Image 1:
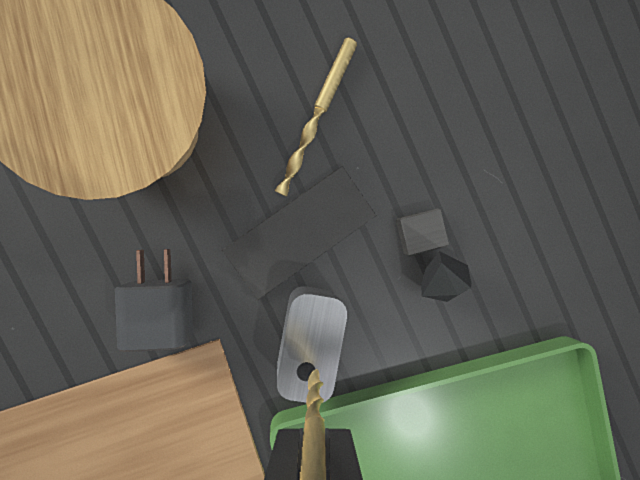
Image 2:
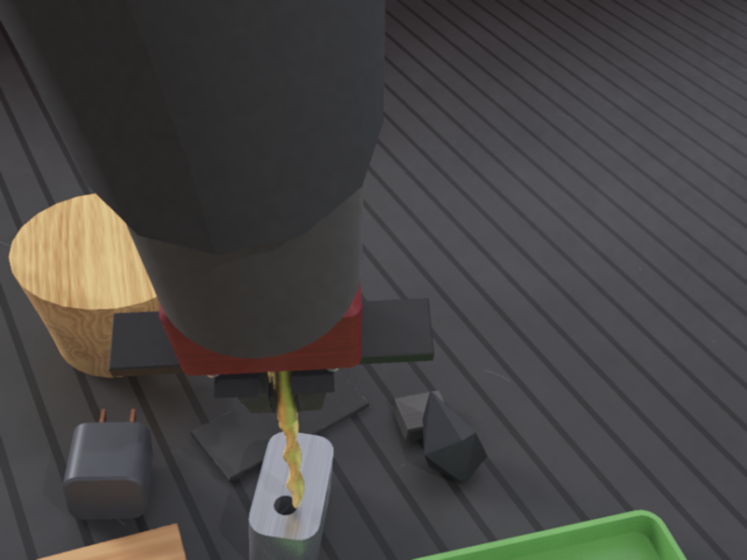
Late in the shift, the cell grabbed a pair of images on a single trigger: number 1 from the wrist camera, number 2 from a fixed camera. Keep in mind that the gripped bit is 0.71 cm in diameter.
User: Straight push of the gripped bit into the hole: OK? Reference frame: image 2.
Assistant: No. Swing the gripped bit's tail end 5° right, pivoting on its leading end. Shift the gripped bit 4.3 mm left. Then push it straight in.
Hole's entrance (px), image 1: x=306, y=371
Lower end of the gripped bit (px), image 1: x=315, y=376
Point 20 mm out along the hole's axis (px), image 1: x=309, y=387
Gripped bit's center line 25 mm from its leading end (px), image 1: x=315, y=398
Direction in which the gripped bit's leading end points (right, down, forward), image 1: [0.00, -0.03, 1.00]
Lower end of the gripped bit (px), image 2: x=296, y=500
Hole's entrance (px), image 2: x=285, y=505
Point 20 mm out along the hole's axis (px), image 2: x=286, y=473
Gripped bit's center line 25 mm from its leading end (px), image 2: x=292, y=459
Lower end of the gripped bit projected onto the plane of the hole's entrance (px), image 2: x=296, y=507
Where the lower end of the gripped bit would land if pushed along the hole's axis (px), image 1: x=315, y=373

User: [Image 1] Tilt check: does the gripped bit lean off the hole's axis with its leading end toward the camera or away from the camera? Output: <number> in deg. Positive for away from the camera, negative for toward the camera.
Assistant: 1
